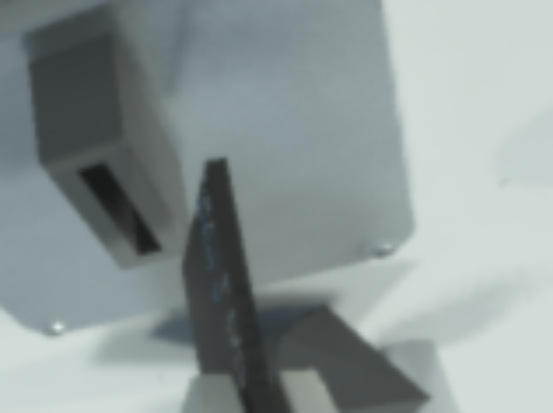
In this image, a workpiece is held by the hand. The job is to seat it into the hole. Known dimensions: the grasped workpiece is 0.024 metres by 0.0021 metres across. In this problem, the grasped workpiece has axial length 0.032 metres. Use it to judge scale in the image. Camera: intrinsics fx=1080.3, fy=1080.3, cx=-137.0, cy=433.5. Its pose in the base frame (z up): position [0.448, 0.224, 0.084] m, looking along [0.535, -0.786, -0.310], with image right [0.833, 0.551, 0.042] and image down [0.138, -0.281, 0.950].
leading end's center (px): [201, 216]
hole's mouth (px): [123, 213]
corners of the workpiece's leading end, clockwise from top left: [205, 159], [226, 156], [198, 264], [180, 266]
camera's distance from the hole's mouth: 13.9 cm
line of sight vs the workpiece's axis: 62°
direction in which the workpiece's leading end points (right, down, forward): [-0.06, -0.94, 0.33]
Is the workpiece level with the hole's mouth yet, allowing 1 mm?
no
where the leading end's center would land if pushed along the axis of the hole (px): [194, 174]
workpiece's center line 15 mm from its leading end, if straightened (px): [220, 338]
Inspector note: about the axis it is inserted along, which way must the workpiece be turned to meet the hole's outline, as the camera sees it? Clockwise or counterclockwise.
counterclockwise
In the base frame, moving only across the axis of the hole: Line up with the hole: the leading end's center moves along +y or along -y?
-y
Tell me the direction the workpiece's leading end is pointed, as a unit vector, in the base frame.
[0.00, -0.03, -1.00]
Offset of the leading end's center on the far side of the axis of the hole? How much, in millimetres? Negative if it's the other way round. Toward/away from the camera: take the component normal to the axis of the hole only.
-6.1
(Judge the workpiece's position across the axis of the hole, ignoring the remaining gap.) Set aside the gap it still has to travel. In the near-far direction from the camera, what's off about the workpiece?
It's too near the camera.
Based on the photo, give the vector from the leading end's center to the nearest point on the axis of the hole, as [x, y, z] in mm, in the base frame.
[-0.6, -10.6, 0.0]
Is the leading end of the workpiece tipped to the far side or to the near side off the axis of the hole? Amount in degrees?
far side, 1°
